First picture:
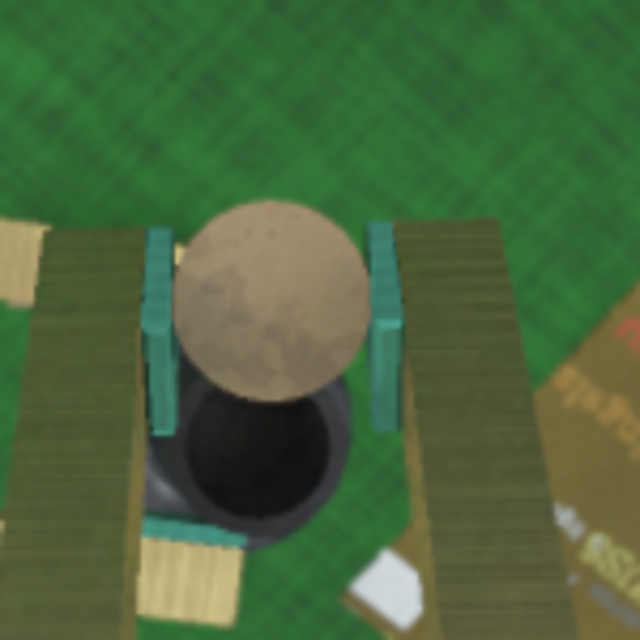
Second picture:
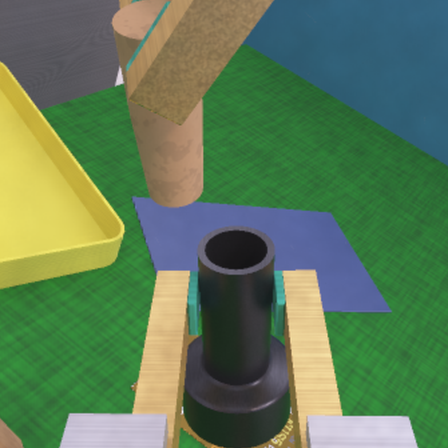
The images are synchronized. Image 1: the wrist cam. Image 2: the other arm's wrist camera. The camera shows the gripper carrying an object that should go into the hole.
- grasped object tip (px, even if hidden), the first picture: [272, 318]
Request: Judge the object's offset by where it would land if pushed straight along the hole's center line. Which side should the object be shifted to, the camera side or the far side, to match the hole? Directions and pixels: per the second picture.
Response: The far side, 1.8 mm.
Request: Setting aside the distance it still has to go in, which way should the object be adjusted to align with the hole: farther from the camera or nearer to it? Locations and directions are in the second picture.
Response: Farther
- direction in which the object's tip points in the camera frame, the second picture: [0.06, 0.66, 0.75]
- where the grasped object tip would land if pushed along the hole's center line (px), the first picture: [252, 317]
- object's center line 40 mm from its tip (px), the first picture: [271, 301]
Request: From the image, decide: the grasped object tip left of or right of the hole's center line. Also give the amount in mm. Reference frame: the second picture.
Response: left, 14.0 mm
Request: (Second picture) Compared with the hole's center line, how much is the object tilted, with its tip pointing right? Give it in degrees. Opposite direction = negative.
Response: 2
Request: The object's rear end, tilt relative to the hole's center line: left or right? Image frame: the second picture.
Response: left
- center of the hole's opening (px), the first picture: [257, 446]
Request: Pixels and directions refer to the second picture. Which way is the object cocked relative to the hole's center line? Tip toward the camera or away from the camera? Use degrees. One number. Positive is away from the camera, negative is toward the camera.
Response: 7
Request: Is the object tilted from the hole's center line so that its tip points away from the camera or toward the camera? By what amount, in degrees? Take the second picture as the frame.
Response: away, 7°
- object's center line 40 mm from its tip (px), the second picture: [155, 24]
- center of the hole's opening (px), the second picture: [236, 249]
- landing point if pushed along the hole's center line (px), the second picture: [181, 255]
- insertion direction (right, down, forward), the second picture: [0.04, 0.74, 0.67]
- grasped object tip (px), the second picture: [175, 189]
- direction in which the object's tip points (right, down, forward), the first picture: [0.06, 0.08, 0.99]
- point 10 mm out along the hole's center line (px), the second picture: [235, 217]
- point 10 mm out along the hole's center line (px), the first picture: [267, 452]
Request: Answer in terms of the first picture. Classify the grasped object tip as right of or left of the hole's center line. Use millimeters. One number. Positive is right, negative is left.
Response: -0.6
